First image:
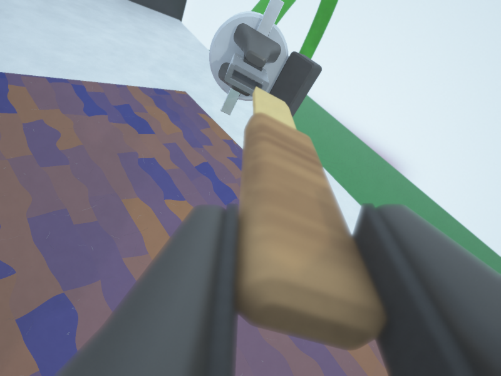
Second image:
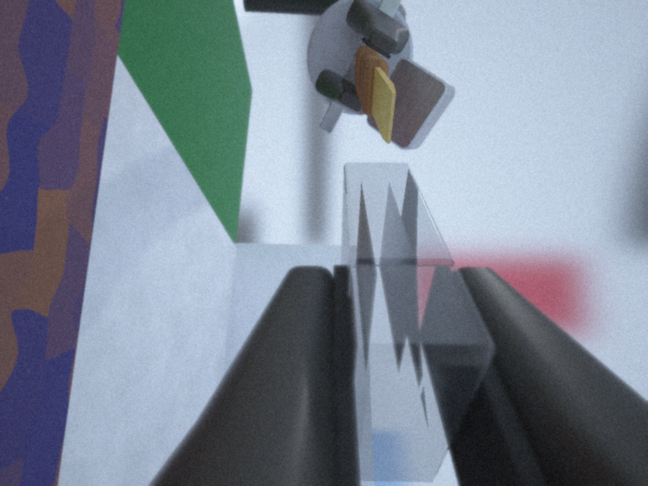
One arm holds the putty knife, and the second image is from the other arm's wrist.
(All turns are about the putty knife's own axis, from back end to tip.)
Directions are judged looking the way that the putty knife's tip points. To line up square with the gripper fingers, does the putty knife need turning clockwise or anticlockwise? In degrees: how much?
27.7 deg anticlockwise
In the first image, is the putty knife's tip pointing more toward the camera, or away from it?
away
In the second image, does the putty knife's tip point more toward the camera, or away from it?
toward
